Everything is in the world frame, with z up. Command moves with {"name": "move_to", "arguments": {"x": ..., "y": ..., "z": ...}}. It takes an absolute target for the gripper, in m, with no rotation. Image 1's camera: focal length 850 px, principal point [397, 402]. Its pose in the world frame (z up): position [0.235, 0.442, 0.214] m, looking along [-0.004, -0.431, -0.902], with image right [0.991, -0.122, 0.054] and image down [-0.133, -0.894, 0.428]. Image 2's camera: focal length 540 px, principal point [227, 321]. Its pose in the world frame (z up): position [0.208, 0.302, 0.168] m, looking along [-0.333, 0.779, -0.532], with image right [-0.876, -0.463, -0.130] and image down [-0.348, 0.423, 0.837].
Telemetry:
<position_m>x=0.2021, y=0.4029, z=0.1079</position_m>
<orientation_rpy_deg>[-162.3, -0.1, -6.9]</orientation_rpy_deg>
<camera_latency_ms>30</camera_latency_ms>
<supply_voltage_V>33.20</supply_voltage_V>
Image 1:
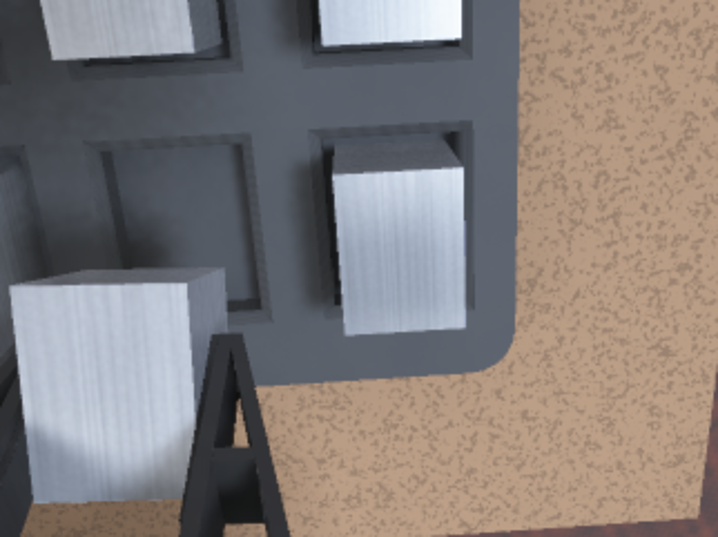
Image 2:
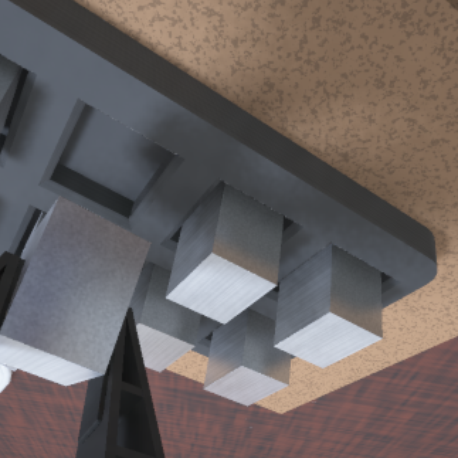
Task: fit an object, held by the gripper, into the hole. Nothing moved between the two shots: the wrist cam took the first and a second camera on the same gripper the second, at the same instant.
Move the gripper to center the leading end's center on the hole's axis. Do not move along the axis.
{"name": "move_to", "arguments": {"x": 0.2022, "y": 0.4130, "z": 0.1079}}
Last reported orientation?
[-162.3, -0.1, -6.9]
